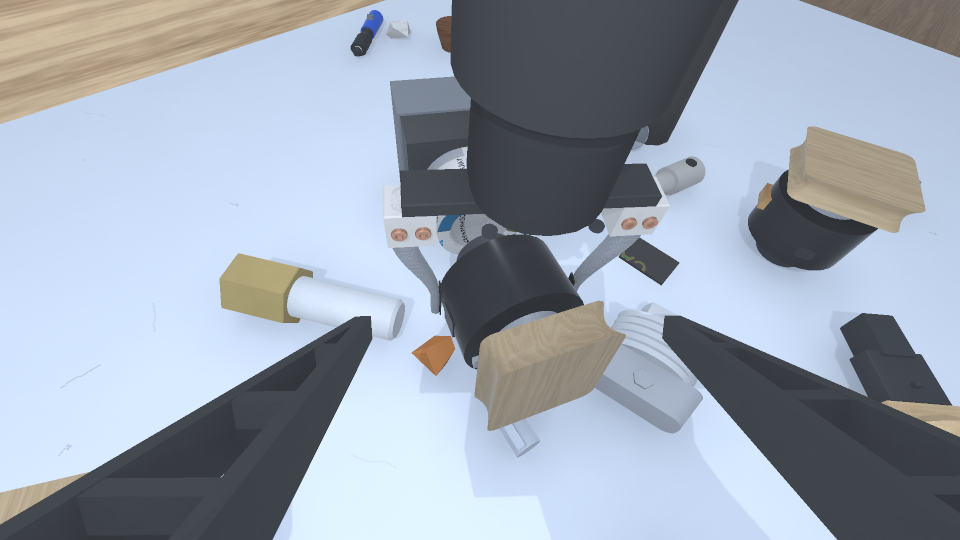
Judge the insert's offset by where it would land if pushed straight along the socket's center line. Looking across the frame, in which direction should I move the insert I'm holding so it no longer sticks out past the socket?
To the right.
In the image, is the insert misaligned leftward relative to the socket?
Yes
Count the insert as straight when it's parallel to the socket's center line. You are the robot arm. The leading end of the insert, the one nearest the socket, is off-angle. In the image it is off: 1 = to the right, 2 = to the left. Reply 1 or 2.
2
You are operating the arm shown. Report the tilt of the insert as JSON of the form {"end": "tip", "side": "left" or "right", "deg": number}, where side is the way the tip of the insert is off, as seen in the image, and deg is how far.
{"end": "tip", "side": "left", "deg": 8}
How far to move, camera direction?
2 mm away from the camera.
